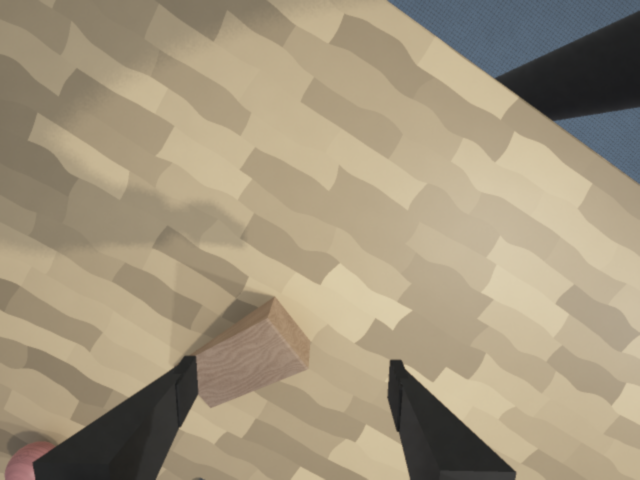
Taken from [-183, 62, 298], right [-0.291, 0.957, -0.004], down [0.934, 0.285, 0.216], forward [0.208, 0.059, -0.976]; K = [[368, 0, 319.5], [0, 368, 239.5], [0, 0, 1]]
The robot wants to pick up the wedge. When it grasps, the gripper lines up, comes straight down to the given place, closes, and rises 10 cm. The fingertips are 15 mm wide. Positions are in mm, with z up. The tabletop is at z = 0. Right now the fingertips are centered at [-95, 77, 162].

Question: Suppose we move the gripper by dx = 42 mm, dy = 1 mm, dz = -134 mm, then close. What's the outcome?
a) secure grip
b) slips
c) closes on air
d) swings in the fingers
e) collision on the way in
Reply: e

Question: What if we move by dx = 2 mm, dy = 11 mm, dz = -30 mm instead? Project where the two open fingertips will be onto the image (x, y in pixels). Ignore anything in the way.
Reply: [238, 348] and [396, 352]

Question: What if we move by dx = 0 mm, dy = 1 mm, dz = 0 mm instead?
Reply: [201, 375] and [391, 379]

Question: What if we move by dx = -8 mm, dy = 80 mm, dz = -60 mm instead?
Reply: [368, 340] and [504, 343]

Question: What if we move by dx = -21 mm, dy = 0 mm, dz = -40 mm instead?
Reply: [233, 293] and [388, 296]
